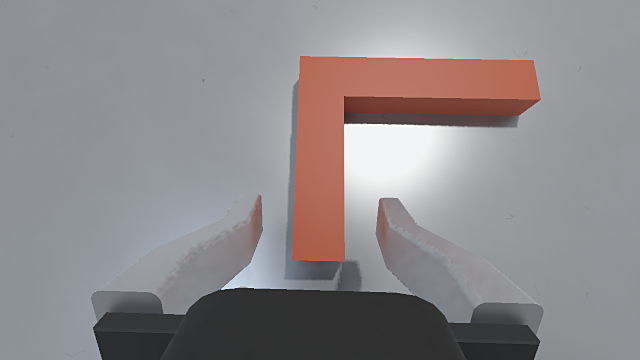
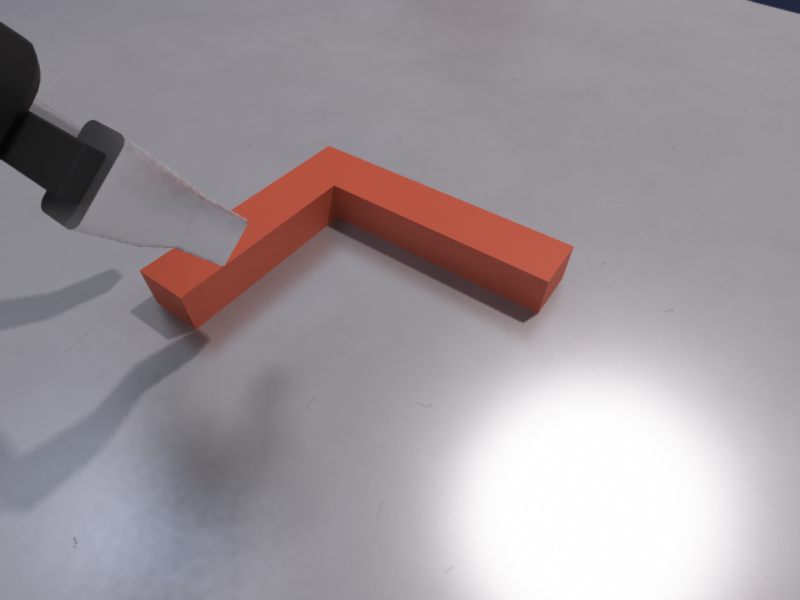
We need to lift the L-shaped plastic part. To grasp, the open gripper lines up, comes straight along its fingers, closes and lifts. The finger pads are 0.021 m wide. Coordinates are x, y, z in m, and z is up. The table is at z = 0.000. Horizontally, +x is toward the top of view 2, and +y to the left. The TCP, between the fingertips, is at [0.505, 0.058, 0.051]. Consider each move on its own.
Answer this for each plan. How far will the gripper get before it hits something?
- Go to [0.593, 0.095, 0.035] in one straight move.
All the way
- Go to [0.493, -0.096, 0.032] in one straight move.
All the way
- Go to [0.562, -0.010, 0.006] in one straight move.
About 0.059 m
